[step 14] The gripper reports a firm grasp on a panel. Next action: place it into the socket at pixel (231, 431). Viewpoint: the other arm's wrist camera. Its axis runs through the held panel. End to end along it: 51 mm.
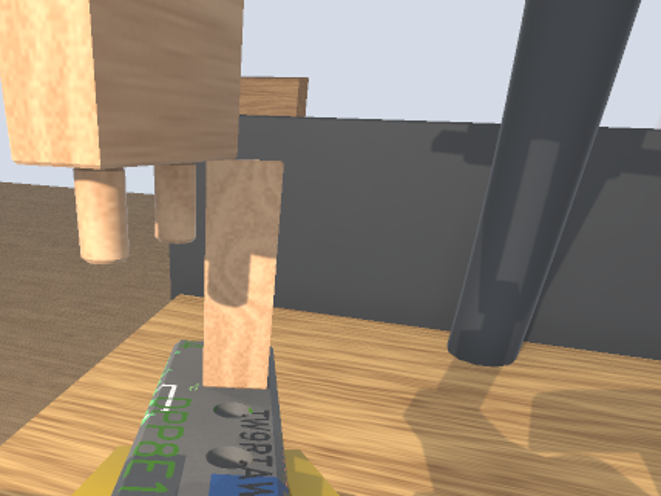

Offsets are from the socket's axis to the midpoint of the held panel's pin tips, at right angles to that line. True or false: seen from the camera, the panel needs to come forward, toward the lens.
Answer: True

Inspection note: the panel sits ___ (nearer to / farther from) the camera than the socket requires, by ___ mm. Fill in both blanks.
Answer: Farther from, 1.6 mm

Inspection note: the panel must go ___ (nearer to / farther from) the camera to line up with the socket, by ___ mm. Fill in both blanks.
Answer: Nearer to, 1.6 mm

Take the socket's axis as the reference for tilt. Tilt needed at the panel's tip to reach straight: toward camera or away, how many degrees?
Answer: Toward, 2.2°

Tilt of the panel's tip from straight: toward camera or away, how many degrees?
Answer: Away, 2.2°

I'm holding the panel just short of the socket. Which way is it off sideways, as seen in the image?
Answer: Left.

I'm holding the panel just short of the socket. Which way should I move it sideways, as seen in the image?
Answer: Right.
